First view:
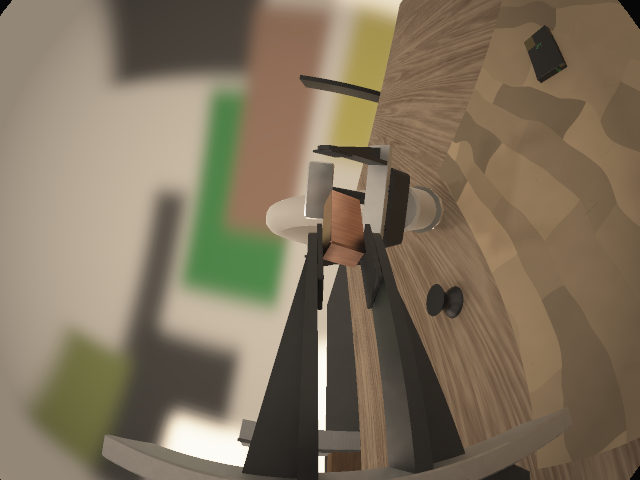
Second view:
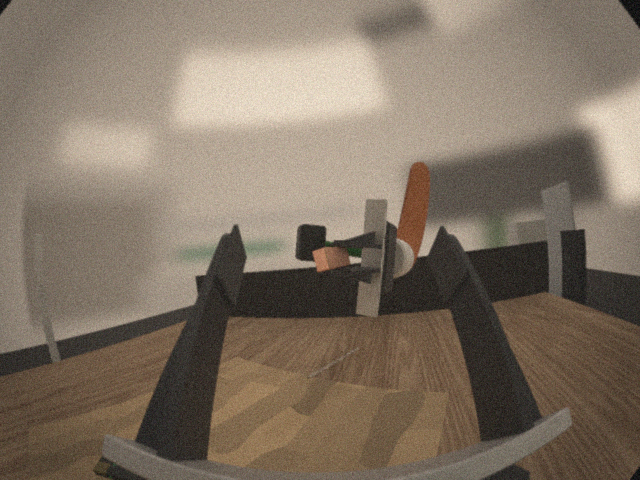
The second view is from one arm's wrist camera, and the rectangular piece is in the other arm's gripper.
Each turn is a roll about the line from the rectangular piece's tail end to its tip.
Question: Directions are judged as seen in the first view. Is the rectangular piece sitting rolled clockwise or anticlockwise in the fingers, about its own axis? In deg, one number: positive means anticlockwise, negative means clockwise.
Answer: -20
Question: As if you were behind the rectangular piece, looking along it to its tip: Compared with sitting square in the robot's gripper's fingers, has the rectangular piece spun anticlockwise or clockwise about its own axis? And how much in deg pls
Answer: Clockwise, 20°
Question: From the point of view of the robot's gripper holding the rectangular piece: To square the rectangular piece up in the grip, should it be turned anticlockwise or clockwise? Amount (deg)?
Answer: Anticlockwise, 20°
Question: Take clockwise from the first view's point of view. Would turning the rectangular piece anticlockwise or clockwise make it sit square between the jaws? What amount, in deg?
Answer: Anticlockwise, 20°
